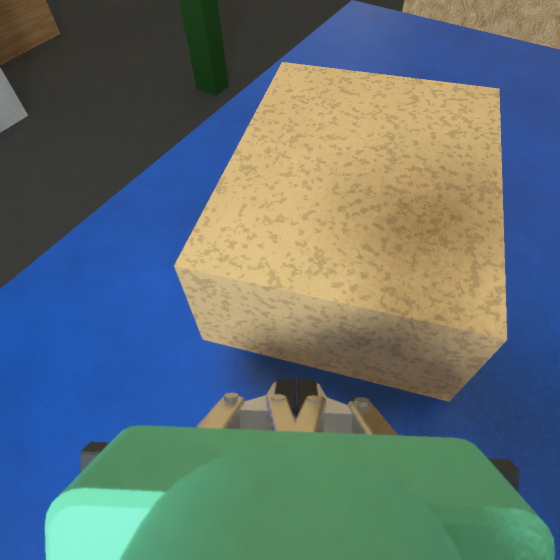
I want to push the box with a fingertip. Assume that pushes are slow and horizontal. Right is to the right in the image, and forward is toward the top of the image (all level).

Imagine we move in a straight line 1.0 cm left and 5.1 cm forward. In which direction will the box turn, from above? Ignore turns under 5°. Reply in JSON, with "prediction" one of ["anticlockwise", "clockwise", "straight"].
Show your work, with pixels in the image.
The push goes from [296, 400] to [271, 288].
In the image, it goes mostly up.
The center of mass is at [355, 210]. Projected to the push's height, it's at [356, 203].
The push's line passes left of the center of mass.
Pushing up, left of the center of mass, turns it clockwise.
Answer: {"prediction": "clockwise"}

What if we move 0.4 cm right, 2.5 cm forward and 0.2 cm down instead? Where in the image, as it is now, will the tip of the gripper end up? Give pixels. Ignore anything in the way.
[304, 343]

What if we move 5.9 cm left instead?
[142, 401]

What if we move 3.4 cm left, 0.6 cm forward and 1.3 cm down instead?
[213, 398]

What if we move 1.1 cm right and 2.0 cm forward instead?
[321, 352]
